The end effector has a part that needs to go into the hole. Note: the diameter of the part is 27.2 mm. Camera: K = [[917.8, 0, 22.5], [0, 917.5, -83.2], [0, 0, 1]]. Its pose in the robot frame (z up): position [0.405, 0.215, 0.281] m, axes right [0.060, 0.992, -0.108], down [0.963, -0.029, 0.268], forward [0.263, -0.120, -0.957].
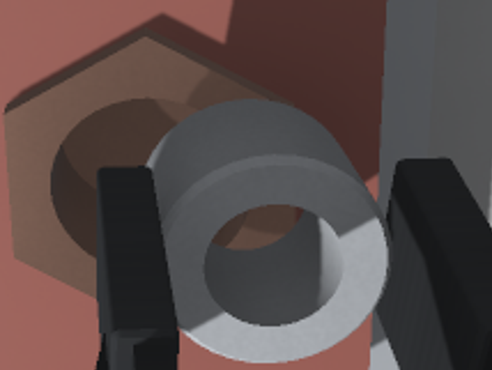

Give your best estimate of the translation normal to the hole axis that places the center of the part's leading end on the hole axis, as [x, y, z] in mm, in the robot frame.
[2.6, -12.1, 0.0]
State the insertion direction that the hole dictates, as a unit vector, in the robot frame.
[0.00, 0.00, -1.00]
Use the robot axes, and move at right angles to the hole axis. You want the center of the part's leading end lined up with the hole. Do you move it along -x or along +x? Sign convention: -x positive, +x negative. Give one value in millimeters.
-3
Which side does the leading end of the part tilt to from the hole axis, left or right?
Left
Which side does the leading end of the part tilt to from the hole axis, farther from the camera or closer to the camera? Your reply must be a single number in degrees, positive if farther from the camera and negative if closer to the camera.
1
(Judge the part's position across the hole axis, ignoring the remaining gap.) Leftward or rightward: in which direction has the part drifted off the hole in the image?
Rightward
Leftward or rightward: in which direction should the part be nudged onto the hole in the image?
Leftward
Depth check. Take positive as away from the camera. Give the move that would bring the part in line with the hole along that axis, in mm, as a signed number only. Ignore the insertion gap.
+1
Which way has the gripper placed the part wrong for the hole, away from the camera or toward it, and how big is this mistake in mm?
Toward the camera, 1 mm.
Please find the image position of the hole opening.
[149, 189]
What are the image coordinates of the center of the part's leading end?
[245, 195]
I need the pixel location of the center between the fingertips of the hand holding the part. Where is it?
[265, 234]
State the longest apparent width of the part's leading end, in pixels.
212
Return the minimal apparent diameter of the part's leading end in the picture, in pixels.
186
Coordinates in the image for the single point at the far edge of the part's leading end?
[255, 286]
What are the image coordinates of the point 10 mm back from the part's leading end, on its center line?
[263, 241]
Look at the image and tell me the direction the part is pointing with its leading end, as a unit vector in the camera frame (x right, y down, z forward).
[0.02, -0.24, 0.97]
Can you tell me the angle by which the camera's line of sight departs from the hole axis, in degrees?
32
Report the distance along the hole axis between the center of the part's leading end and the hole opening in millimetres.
6 mm
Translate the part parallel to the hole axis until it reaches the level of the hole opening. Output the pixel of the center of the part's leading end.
[240, 172]
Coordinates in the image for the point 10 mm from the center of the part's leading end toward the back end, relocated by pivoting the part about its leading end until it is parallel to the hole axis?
[255, 242]
